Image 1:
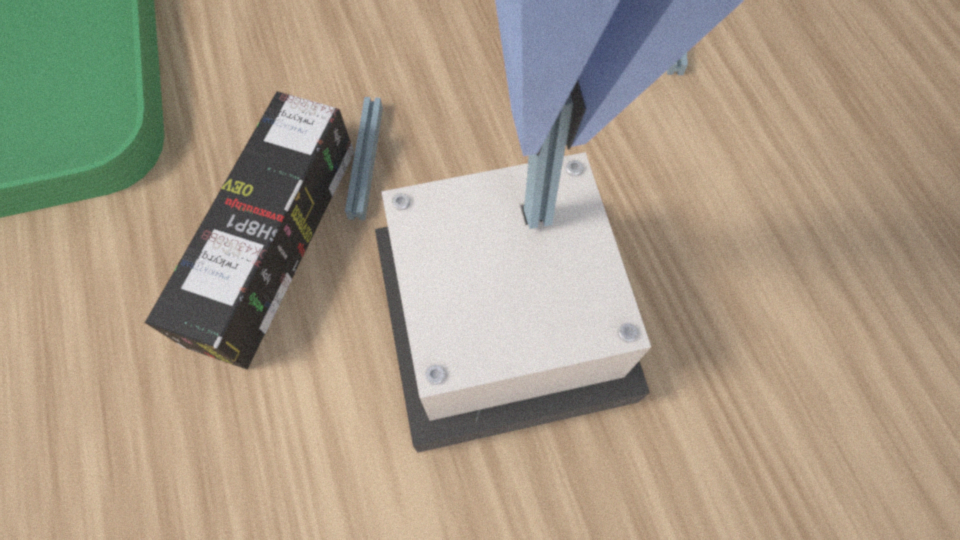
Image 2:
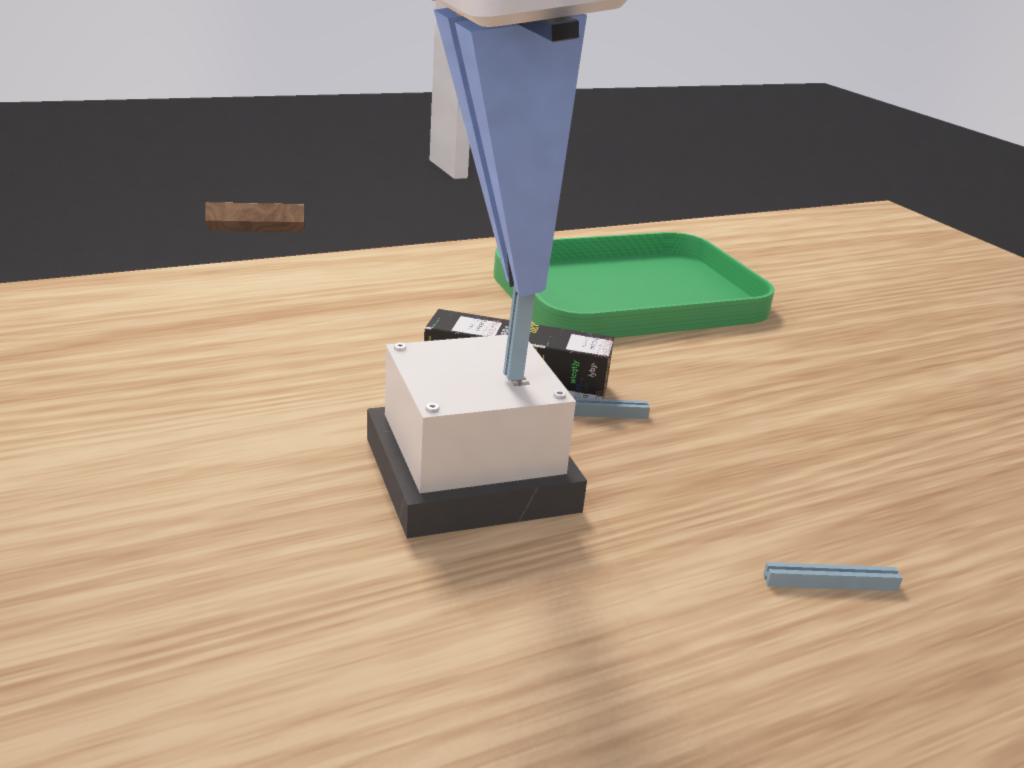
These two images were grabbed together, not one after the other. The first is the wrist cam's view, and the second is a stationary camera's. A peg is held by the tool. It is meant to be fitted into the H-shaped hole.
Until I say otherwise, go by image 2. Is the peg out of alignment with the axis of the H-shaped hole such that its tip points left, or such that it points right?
Left
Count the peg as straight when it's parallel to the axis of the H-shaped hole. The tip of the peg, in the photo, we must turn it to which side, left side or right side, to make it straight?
right
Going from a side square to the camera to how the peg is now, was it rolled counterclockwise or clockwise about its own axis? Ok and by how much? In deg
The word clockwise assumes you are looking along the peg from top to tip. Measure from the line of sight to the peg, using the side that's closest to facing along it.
Can't tell exactly from this view: probably between 0 degrees and 29 degrees counterclockwise. A closer look or another angle would help.
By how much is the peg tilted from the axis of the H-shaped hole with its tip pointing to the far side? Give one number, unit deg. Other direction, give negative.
-1
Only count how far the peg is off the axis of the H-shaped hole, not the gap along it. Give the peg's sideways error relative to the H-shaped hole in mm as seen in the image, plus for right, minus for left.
-3.2 mm
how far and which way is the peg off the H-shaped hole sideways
3.2 mm left
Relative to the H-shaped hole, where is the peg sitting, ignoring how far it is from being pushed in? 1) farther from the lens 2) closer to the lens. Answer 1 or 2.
2
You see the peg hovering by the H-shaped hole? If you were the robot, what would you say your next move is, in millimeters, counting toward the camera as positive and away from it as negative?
-1.2 mm
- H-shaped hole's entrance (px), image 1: (534, 212)
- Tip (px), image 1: (537, 217)
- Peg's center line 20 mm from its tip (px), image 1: (542, 182)
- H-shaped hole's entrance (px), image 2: (519, 381)
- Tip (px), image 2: (513, 376)
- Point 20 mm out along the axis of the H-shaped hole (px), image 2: (523, 341)
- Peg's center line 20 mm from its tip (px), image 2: (518, 335)
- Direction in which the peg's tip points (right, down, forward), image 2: [-0.12, 0.88, 0.45]
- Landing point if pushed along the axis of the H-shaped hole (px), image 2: (512, 381)
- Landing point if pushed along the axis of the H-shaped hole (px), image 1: (537, 221)
